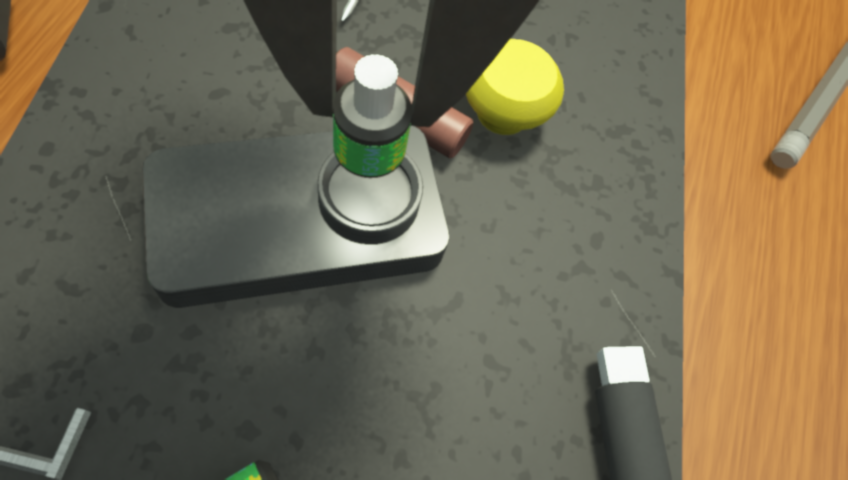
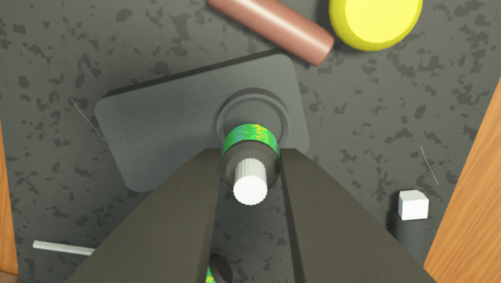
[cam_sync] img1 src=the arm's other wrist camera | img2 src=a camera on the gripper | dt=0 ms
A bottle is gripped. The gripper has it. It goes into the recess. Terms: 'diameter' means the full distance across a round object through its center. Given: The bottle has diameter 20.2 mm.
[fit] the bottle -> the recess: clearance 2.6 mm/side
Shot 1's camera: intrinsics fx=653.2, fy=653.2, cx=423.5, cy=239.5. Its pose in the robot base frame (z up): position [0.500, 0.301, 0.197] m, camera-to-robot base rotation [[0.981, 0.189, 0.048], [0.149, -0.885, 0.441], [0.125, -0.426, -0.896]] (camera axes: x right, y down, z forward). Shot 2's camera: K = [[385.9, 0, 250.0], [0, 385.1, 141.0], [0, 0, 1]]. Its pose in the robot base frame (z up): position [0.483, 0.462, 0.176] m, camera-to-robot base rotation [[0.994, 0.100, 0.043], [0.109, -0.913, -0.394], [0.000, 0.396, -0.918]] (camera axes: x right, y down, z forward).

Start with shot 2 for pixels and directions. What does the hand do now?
It's lined up and straight, so push it straight in.
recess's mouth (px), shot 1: (370, 183)
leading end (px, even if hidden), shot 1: (369, 150)
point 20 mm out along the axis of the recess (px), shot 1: (374, 147)
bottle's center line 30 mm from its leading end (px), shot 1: (375, 82)
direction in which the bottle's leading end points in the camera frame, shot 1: [-0.12, 0.43, 0.90]
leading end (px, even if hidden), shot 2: (250, 145)
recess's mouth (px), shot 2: (253, 130)
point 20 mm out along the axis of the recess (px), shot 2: (254, 150)
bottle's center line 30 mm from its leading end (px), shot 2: (250, 184)
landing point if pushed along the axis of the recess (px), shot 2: (250, 129)
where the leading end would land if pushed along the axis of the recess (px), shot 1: (366, 181)

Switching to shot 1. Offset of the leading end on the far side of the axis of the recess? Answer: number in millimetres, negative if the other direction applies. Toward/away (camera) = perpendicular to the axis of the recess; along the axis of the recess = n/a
+0.6

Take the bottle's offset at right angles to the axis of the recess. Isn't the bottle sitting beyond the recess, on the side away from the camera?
Yes
